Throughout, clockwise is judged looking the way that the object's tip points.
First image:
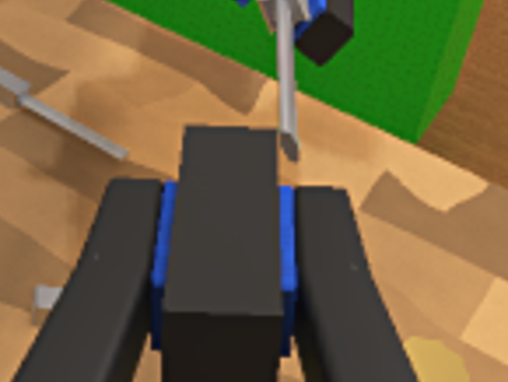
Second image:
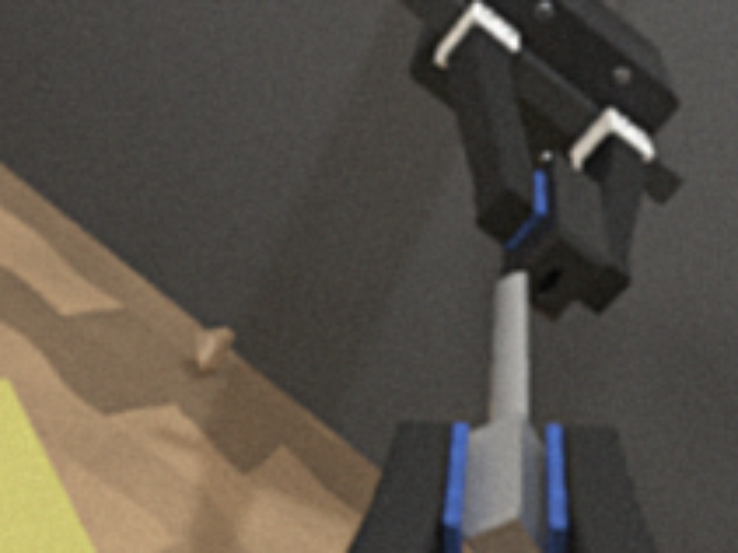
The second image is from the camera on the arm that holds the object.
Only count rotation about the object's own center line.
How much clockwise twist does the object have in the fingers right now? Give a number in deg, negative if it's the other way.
-29
